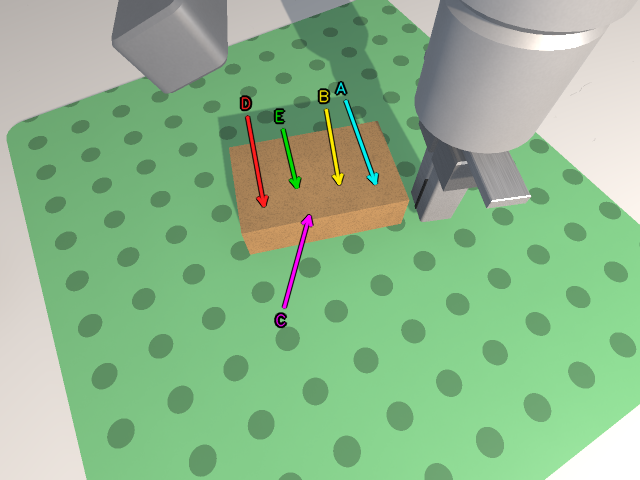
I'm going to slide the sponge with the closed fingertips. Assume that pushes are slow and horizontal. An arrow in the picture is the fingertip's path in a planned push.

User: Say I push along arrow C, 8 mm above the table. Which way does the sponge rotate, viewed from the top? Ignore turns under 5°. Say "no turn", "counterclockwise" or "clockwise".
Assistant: no turn
